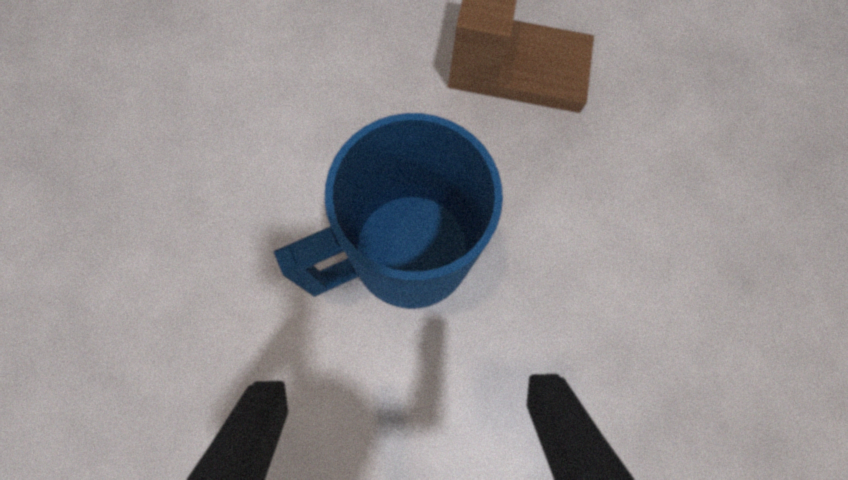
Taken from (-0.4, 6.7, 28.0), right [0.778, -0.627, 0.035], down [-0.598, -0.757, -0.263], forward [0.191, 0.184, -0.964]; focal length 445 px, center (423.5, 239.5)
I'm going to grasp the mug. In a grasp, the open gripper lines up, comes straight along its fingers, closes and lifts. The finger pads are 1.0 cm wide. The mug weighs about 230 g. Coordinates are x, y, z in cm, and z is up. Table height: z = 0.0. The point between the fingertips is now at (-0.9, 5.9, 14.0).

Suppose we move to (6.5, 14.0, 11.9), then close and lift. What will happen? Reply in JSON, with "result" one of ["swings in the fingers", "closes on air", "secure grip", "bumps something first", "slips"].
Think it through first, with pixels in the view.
Open fingertips: (340, 109) and (514, 108)
Their height above the table: 11.9 cm
Way in: clear.
Between the pads: nothing. They close 1.8 cm short of it.
Answer: {"result": "closes on air"}
